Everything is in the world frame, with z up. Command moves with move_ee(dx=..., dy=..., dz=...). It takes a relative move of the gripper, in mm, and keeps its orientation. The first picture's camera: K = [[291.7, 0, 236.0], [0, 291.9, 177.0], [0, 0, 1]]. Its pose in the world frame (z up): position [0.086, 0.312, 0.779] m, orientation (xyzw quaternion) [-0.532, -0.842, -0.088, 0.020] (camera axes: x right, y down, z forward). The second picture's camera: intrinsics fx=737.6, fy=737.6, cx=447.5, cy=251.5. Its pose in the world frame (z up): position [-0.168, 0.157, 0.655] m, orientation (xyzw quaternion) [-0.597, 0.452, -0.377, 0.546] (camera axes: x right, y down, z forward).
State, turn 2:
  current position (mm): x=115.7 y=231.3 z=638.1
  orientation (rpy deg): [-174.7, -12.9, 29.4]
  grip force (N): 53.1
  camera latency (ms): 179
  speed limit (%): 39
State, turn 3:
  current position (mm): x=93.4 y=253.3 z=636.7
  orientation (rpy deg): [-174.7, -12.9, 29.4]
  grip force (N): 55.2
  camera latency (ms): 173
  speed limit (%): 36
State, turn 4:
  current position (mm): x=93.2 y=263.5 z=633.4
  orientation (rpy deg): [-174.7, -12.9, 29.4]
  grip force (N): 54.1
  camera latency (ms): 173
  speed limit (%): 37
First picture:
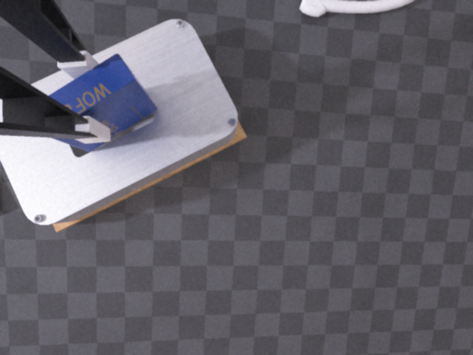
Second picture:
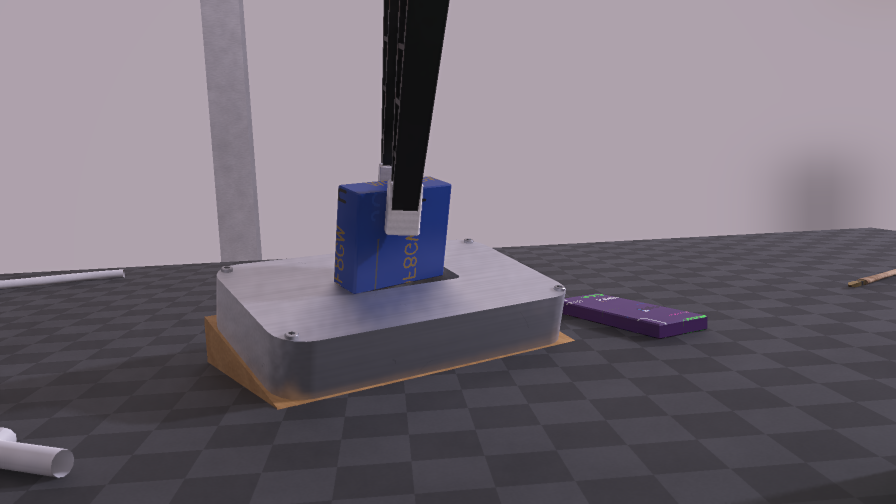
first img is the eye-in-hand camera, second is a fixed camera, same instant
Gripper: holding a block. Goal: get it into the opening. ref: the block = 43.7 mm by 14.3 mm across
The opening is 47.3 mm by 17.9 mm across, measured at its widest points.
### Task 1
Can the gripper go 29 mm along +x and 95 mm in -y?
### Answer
move_ee(dx=29.0, dy=-95.0, dz=0.0)

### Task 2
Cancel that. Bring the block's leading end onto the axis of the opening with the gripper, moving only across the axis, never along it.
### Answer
move_ee(dx=4.3, dy=-2.8, dz=0.1)

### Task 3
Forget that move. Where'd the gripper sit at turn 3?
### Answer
x=93.4 y=253.3 z=636.7
